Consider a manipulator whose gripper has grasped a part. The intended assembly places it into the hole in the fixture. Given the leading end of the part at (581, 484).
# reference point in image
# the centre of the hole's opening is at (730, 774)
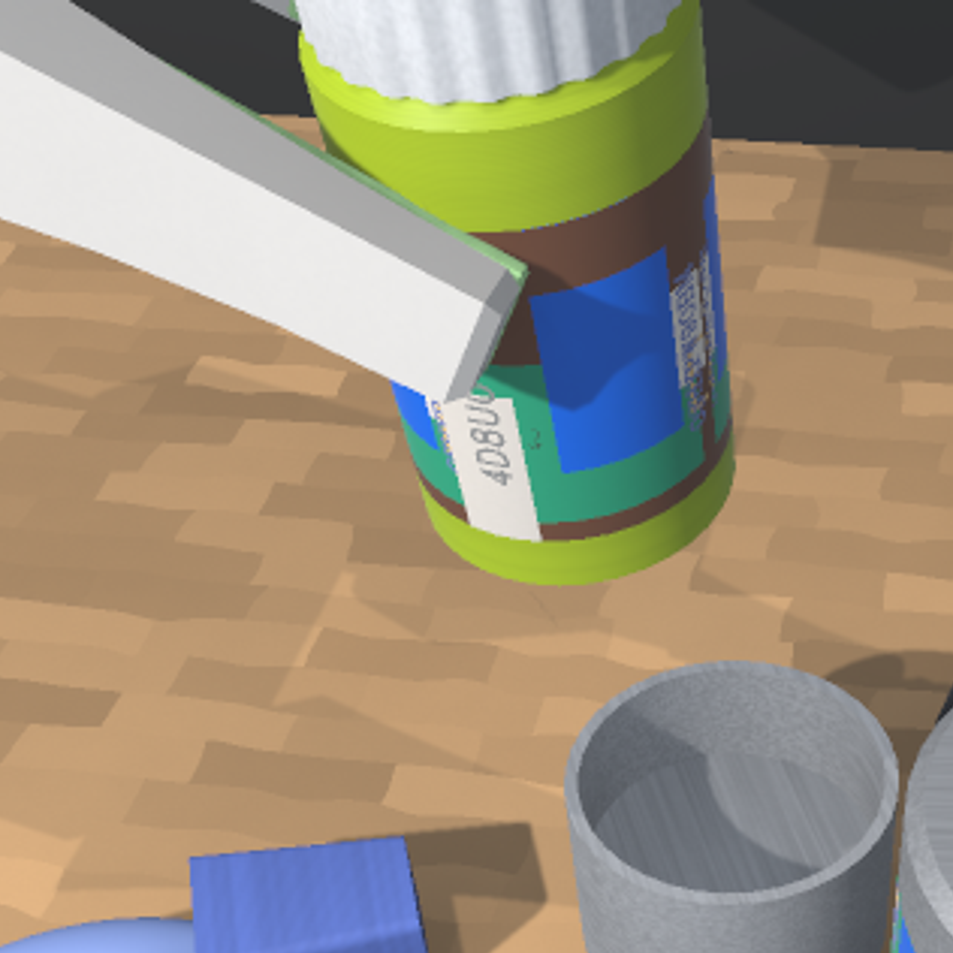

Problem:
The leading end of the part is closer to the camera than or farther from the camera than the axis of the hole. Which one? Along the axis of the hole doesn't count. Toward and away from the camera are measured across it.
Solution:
farther
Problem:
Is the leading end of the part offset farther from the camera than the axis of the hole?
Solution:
yes
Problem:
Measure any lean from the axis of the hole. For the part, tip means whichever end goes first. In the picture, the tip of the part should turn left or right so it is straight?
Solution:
left
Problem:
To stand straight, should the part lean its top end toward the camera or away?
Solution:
away
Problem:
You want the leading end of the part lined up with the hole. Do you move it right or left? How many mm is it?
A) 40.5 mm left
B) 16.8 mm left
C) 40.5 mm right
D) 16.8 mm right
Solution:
D
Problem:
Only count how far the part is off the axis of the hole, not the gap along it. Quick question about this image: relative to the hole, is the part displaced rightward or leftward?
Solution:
It's displaced leftward.
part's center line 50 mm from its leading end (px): (510, 85)
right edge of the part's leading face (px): (719, 470)
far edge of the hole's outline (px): (721, 669)
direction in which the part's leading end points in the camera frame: [0.09, 0.56, 0.82]
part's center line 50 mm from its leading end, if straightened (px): (539, 57)
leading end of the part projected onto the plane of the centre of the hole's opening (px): (609, 766)
